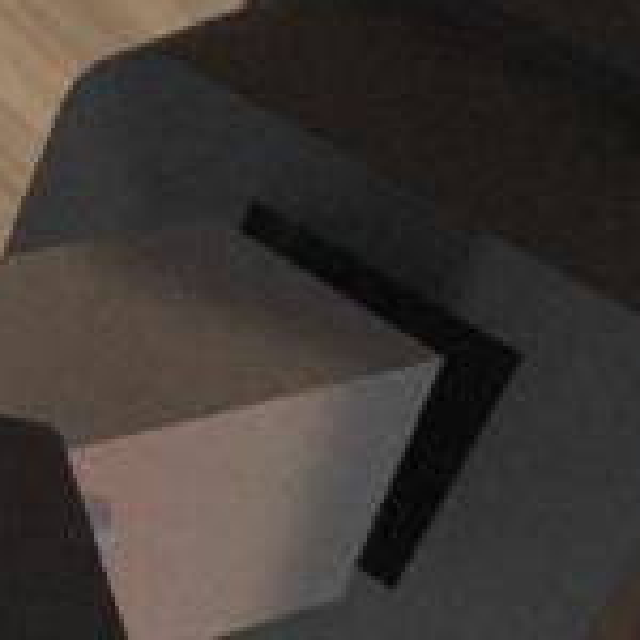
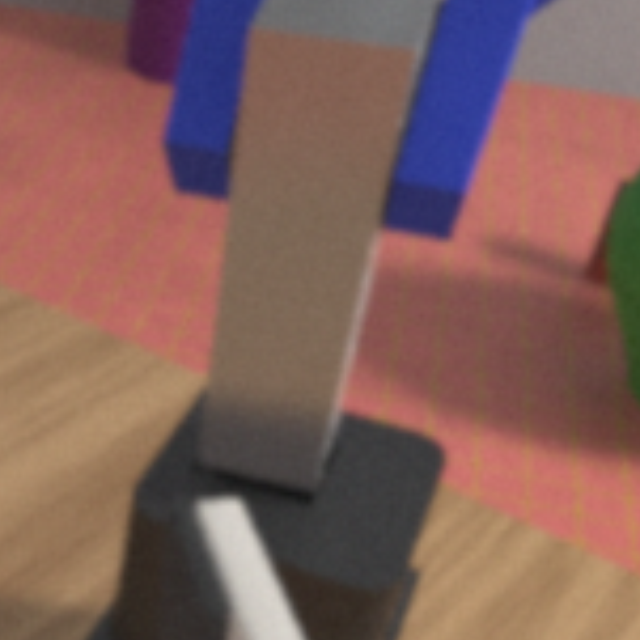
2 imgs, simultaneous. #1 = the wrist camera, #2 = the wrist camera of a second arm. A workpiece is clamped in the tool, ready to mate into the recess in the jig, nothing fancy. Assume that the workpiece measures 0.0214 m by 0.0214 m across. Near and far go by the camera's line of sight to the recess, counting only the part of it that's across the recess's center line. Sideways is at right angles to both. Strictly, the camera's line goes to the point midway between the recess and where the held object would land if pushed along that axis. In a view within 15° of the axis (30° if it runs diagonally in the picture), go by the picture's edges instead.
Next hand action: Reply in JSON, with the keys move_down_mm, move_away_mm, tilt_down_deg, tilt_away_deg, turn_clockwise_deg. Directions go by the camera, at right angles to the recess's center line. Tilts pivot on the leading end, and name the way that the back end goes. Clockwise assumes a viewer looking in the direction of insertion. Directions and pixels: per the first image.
{"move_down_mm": 1.0, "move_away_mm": -0.5, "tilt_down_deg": 11, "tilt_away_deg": -5, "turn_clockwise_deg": 5}
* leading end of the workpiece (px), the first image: (278, 404)
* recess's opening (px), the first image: (323, 394)
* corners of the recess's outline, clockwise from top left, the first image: (252, 197), (524, 354), (393, 591), (147, 429)
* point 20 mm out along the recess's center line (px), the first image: (190, 474)
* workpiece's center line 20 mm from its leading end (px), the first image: (95, 450)
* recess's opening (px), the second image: (266, 456)
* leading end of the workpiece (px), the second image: (269, 437)
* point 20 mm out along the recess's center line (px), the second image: (288, 364)
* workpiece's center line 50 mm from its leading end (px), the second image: (310, 208)
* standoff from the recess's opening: 5.0 mm
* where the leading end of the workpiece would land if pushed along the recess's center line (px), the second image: (263, 459)
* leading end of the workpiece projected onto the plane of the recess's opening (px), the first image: (310, 385)

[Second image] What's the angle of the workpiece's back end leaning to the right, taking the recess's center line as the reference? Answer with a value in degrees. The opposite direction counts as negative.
-2

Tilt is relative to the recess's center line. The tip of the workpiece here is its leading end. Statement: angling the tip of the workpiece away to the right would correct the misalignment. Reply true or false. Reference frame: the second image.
false
